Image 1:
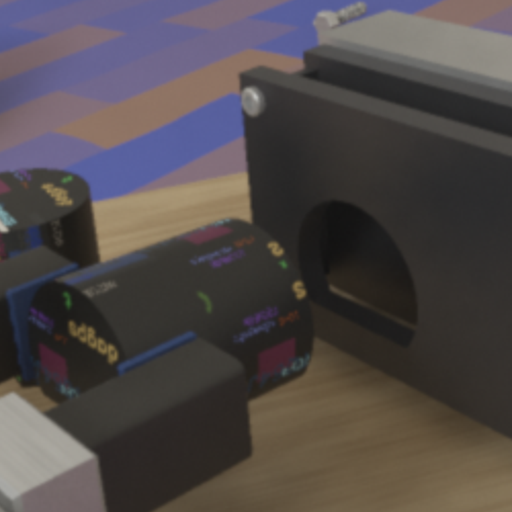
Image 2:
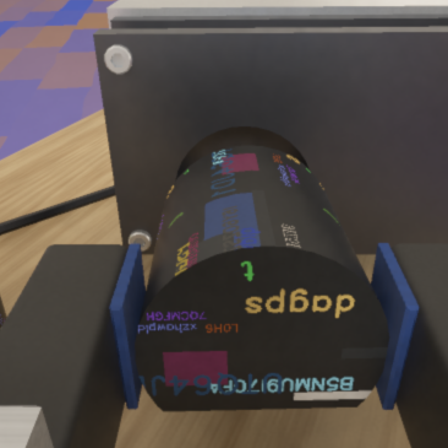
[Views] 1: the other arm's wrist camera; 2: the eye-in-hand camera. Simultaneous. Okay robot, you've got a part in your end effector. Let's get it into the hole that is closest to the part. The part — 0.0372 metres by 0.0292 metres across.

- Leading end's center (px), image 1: (251, 304)
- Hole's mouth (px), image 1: (354, 281)
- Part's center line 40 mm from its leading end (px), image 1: (91, 371)
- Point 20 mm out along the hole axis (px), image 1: (286, 314)
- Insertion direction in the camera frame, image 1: [0.79, -0.33, 0.52]
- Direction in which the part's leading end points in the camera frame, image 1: [0.77, -0.28, 0.57]
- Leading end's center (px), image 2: (246, 227)
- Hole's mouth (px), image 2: (243, 193)
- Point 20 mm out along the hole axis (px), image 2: (244, 230)
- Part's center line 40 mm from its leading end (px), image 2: (261, 347)
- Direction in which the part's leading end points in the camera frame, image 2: [-0.02, -0.48, 0.88]
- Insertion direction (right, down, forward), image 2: [0.01, -0.53, 0.85]
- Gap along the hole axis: 29.2 mm
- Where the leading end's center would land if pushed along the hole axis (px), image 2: (243, 172)
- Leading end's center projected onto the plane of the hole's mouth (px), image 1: (353, 256)
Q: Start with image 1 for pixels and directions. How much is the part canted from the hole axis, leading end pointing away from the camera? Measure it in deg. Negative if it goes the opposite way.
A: 4
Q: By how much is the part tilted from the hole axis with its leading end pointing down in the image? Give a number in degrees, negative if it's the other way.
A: 2
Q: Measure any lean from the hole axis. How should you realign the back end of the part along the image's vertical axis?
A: Tilt it down
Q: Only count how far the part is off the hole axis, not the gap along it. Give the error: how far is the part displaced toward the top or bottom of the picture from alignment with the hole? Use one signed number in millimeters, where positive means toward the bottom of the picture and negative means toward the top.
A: -5.0 mm
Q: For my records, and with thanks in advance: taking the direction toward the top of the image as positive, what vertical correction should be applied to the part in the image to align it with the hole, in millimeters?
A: -5.0 mm
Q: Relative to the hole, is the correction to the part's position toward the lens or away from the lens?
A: Away from the lens
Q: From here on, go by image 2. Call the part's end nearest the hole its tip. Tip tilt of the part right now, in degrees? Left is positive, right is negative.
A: +2°
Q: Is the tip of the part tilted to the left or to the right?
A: The tip is tilted to the left.
